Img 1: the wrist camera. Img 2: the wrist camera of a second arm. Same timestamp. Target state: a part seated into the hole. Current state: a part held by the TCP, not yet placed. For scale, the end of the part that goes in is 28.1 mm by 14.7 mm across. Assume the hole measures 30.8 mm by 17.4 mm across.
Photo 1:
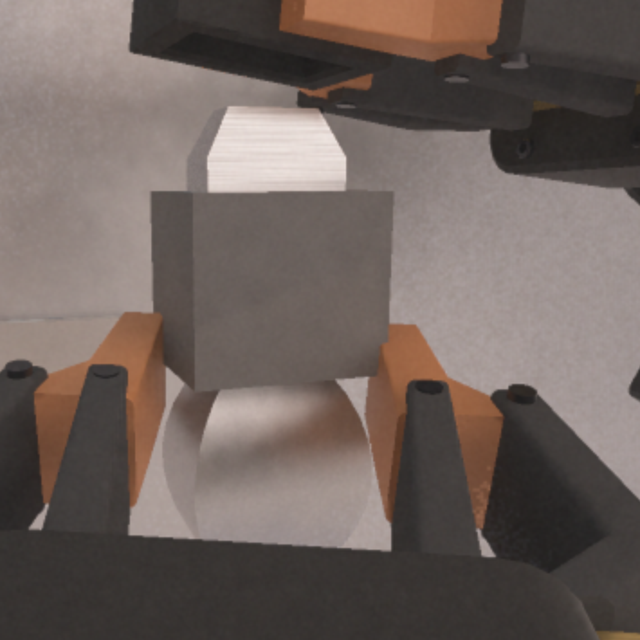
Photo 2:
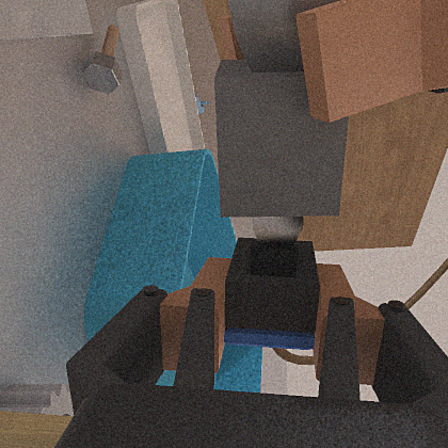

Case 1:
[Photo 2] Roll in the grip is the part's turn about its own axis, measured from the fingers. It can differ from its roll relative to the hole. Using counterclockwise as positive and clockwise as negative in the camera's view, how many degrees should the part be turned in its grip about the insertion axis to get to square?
+22°

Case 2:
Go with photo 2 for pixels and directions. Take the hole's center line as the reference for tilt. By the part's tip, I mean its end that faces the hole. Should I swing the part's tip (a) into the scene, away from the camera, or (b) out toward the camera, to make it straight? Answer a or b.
b

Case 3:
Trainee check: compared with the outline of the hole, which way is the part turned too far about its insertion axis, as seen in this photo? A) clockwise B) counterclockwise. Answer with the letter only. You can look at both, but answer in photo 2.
B

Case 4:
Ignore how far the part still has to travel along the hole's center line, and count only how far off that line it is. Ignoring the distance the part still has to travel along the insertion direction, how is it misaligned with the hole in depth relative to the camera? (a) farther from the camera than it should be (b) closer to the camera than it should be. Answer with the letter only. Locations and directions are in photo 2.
b

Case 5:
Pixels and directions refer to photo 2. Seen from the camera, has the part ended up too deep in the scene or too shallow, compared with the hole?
Too shallow

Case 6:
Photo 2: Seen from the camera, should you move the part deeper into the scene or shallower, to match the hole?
Deeper

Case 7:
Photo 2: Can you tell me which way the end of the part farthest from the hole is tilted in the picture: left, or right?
Left

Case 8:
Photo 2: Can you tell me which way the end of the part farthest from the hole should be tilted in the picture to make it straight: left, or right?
Right

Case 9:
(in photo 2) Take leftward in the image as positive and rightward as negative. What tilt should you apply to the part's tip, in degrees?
2°
